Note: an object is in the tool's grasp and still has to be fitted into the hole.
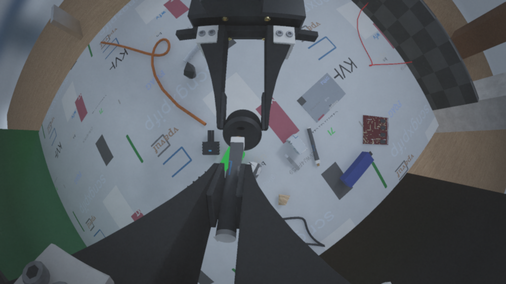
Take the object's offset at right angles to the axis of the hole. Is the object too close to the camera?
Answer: No.
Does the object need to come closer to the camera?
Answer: Yes.
